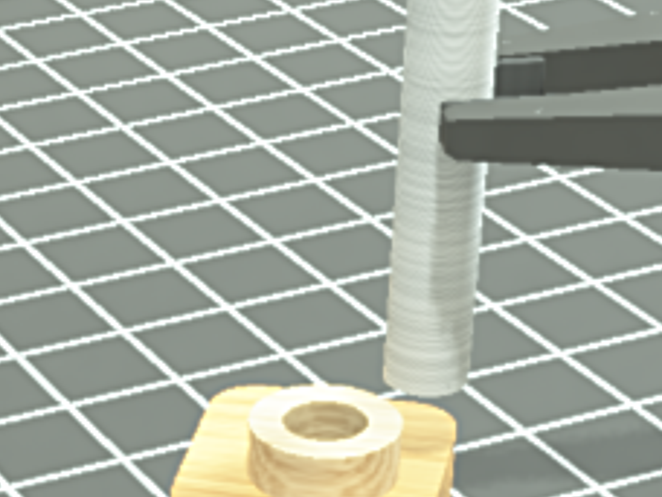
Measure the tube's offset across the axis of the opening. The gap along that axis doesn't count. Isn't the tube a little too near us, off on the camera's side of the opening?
No

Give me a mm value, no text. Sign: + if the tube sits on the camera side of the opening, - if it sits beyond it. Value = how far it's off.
-12.0

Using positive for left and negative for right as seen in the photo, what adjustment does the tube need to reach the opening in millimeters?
+16.6 mm

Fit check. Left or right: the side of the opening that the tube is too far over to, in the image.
Right
